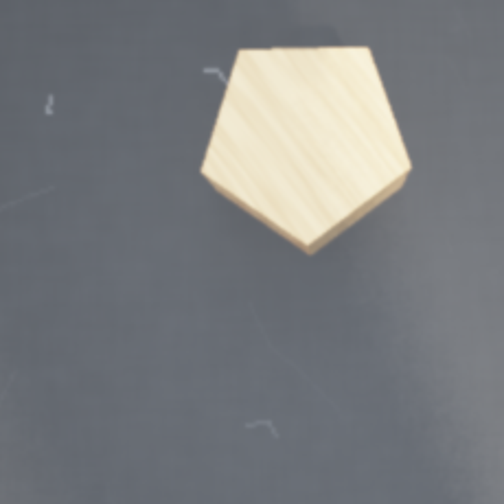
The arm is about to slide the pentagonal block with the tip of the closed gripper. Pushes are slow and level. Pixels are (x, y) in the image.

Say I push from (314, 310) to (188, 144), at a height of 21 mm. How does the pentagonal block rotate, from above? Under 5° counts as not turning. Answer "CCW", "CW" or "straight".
CW
